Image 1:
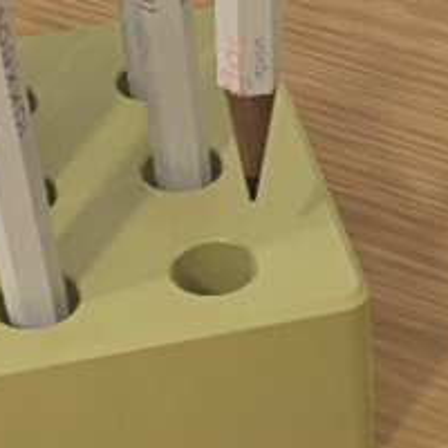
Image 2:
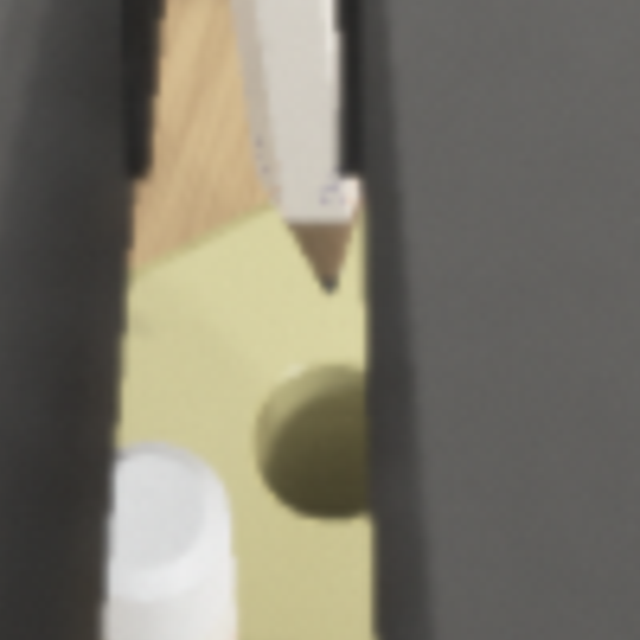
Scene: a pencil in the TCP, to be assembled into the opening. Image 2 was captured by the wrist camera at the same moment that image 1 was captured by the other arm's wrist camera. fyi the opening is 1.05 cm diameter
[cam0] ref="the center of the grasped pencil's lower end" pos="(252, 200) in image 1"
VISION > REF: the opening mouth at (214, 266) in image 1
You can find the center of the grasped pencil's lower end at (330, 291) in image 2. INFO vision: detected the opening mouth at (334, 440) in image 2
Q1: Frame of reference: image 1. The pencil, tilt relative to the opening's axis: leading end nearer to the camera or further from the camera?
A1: Nearer
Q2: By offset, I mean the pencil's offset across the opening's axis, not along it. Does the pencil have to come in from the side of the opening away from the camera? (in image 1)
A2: No
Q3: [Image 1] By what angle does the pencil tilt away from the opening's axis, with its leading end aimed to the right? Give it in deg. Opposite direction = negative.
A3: -3
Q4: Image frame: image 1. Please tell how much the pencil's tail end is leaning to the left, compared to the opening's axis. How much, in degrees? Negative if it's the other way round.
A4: -3
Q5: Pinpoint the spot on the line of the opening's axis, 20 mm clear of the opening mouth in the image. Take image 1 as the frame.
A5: (197, 123)
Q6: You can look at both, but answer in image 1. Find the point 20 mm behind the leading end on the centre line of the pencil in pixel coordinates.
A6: (249, 41)
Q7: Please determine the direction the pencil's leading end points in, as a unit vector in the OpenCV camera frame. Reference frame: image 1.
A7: [-0.02, 0.71, 0.70]
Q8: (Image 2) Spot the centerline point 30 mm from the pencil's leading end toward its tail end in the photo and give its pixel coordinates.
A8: (301, 48)
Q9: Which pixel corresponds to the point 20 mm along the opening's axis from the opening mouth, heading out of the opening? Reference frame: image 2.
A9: (333, 313)
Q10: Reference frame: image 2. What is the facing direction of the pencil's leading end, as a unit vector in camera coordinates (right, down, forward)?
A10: [0.06, 0.62, 0.78]
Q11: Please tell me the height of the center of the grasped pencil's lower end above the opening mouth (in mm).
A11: 10.4 mm
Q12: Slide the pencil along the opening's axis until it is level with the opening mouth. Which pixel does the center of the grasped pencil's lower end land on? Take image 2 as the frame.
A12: (330, 356)
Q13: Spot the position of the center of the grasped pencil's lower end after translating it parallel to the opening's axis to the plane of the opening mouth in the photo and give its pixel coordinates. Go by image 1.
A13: (259, 271)
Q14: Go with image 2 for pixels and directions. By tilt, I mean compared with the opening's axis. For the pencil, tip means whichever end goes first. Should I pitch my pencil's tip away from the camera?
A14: Yes.
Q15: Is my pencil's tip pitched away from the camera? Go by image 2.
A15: No.
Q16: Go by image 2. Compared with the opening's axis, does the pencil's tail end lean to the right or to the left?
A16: Left
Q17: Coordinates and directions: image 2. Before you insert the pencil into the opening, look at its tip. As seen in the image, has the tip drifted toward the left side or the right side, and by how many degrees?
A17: The right side, 3 degrees
